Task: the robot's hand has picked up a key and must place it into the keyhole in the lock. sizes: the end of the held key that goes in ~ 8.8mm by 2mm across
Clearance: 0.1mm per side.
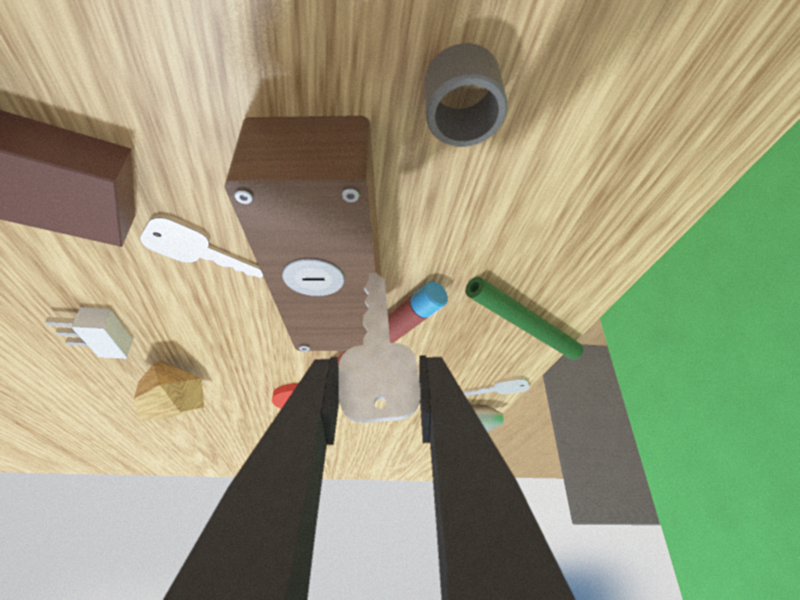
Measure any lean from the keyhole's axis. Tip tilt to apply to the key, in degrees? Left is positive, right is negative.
-4°
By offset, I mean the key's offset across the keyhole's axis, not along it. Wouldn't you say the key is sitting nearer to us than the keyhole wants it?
Yes
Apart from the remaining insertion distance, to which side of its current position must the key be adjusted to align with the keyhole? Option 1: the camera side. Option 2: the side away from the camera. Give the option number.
2
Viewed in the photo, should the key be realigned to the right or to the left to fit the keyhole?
Left
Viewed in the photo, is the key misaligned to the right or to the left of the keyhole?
Right
